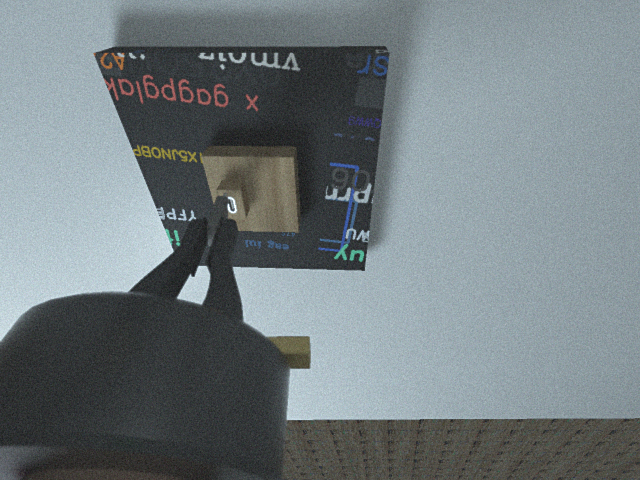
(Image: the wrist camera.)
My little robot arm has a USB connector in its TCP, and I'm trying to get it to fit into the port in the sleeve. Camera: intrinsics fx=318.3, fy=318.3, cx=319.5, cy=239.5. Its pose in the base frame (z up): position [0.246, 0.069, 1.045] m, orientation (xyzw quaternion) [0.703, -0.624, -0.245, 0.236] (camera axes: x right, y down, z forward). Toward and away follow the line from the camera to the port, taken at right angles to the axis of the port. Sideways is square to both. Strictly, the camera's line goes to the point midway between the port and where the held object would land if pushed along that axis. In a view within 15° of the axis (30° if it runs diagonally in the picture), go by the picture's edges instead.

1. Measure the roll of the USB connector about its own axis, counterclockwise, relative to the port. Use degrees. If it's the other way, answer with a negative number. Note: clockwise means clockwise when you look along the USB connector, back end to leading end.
-12
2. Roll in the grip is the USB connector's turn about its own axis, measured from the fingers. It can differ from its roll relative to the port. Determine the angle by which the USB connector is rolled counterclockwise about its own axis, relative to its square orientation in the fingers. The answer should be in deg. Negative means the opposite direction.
-12
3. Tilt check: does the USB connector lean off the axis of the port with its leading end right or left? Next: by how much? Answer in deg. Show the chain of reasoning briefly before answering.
Leading end at [225, 198]
20 mm back along its center line: [216, 224]
If it were straight, that would be at [214, 221]
The difference has a component of 3.6 px right
At about 2.22 px/mm, that's 3.6 / 2.22 = 1.6 mm
Its back end leans asin(1.6 / 20) = 5° that way, so its leading end points left
=> Left, 5 degrees
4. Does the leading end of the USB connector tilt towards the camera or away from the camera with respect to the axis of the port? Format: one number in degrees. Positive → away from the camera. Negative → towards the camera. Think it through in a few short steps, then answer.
Leading end at [225, 198]
20 mm back along its center line: [216, 224]
If it were straight, that would be at [214, 221]
The difference has a component of 1.4 px away from the camera
At about 1.59 px/mm, that's 1.4 / 1.59 = 0.9 mm
Its back end leans asin(0.9 / 20) = 3° that way, so its leading end points towards the camera
=> -3
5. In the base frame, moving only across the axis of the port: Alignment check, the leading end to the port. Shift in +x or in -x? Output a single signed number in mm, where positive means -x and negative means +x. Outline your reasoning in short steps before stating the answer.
Move right ≈ 3.9 mm, along [-0.42, -0.91, 0.00]
Move away from the camera ≈ 5.2 mm, along [-0.91, 0.42, 0.00]
x: 3.9 × -0.42 + 5.2 × -0.91 = -6.4 mm
=> 6.4
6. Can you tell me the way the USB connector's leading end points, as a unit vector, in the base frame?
[0.08, 0.05, -1.00]
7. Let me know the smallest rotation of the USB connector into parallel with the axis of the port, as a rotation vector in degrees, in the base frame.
[-3, 4, 0]
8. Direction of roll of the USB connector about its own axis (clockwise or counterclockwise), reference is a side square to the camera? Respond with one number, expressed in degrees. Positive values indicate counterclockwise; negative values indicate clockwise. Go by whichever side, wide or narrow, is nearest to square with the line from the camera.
15
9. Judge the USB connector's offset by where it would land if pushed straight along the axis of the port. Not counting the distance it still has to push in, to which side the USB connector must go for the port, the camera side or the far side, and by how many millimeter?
To the far side, 5.2 mm.
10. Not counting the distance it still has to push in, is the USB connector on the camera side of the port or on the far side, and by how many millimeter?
On the camera side, 5.2 mm.
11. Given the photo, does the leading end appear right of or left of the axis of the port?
Left
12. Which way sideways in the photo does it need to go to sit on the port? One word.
right
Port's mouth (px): [231, 205]
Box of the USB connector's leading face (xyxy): [223, 192, 228, 205]
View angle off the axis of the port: 38 degrees
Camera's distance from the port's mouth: 18.0 cm
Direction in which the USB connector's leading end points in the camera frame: [0.00, -0.70, 0.71]
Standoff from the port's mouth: 4.0 mm
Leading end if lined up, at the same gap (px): [229, 209]
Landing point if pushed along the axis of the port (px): [228, 194]
